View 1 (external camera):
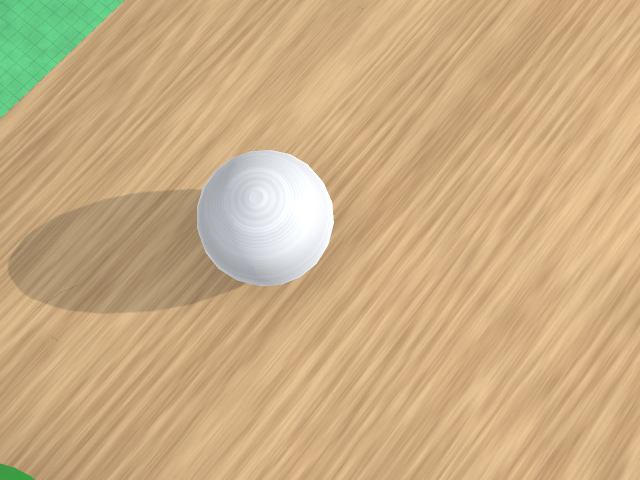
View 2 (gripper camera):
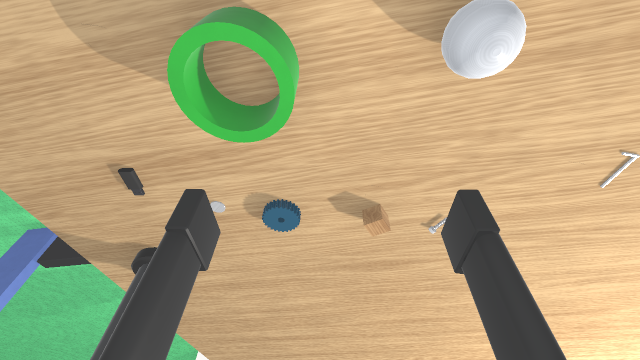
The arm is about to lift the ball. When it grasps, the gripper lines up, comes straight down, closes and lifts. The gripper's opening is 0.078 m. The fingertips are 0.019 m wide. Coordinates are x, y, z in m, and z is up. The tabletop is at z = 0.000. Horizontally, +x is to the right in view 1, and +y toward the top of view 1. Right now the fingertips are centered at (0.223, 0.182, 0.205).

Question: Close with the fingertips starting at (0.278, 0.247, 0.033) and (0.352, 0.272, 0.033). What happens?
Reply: It's held firmly, and lifts cleanly.
